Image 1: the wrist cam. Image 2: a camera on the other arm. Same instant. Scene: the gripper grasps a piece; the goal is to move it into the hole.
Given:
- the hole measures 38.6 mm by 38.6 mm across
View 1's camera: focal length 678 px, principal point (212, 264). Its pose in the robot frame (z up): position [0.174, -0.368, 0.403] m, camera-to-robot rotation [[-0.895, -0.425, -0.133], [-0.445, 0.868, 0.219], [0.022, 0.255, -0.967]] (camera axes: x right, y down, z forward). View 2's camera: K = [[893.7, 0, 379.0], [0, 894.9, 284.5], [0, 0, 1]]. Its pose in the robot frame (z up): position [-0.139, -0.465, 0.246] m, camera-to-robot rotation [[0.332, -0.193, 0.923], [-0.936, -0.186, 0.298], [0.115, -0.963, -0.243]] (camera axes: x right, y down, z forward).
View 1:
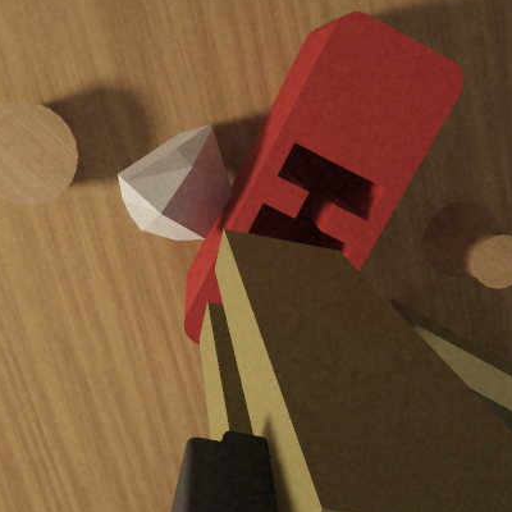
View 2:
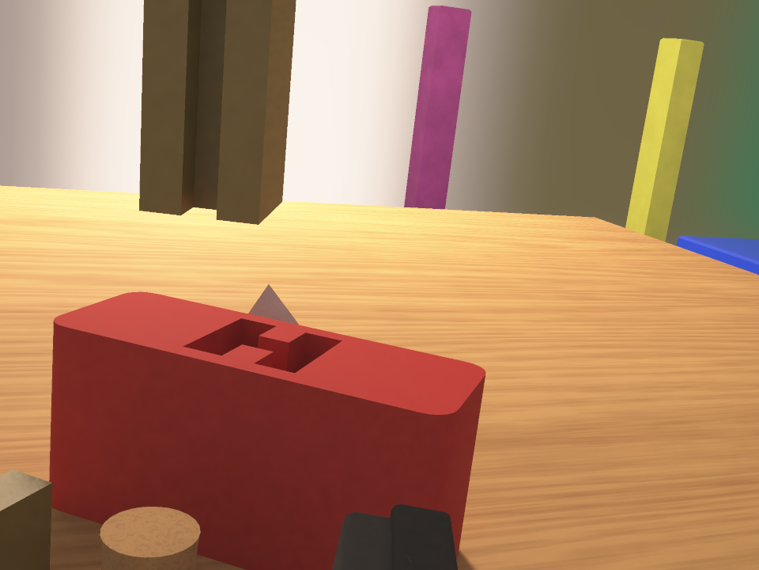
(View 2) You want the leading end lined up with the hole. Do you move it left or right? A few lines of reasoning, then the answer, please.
Leading end at (214, 206), hole at (265, 343)
Gap along the axis ≈ 39.8 mm
Pushed straight in, it lands at (206, 319)
Its miss has a component of 60.8 px left
Scale that way ≈ 3.01 px/mm
Offset = 60.8 / 3.01 = 20.2 mm
=> right
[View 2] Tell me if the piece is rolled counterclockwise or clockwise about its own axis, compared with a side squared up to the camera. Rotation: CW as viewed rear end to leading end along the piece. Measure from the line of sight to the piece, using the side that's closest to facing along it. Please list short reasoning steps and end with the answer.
Across its leading end, its midline runs from (158, 199) to (271, 212)
Square to the camera, that would run from (155, 202) to (272, 209)
So it's rolled about 15° clockwise
=> clockwise
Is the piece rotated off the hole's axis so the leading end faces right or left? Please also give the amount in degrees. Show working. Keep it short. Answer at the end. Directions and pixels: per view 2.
Leading end at (214, 206)
50 mm back along its center line: (222, 52)
If it were straight, that would be at (225, 52)
The difference has a component of 3.4 px left
At about 3.18 px/mm, that's 3.4 / 3.18 = 1.1 mm
Its rear end leans asin(1.1 / 50) = 1° that way, so its leading end points right
=> right, 1 degree
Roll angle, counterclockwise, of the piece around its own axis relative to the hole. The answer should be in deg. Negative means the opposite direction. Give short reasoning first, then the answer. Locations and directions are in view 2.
Across its leading end, its midline runs from (158, 199) to (271, 212)
Matched to the hole, that would run from (165, 197) to (266, 215)
So it's rolled about 15° counterclockwise
=> 15
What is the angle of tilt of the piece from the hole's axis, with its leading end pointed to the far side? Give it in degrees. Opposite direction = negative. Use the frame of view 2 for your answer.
2
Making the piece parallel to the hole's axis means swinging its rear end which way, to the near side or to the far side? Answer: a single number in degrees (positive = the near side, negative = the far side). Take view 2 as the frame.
-2
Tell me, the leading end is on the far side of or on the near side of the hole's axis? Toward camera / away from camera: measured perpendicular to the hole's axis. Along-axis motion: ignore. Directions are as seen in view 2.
far side
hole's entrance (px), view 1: (315, 212)
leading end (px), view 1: (268, 295)
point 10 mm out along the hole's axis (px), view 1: (320, 217)
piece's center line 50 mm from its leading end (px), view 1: (296, 358)
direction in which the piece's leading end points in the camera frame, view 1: [-0.06, -0.27, 0.96]
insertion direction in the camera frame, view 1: [-0.02, -0.25, 0.97]
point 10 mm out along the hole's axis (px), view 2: (268, 314)
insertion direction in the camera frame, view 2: [-0.11, 0.96, 0.24]
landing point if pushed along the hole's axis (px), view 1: (258, 264)
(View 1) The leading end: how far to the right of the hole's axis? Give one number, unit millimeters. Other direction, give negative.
-21.3
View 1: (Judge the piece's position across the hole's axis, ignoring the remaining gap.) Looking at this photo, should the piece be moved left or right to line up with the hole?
It should be moved right.
